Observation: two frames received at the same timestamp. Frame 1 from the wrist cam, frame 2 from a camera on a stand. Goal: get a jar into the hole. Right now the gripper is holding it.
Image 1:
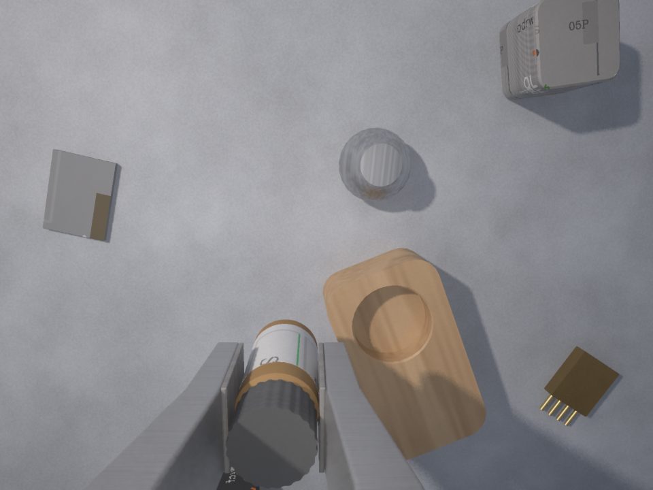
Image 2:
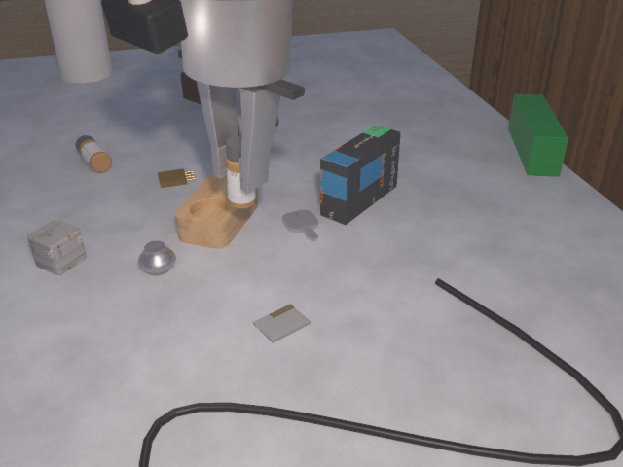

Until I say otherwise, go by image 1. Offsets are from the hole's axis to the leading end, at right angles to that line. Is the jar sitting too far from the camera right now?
No
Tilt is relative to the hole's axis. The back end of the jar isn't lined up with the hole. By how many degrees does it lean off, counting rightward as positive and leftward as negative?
-3°
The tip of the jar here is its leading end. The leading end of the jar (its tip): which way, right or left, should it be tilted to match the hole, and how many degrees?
Left, 3°
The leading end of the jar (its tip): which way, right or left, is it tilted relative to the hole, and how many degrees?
Right, 3°
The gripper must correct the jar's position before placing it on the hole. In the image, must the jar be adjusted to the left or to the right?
To the right
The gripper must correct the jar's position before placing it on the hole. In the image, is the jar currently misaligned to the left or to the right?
To the left
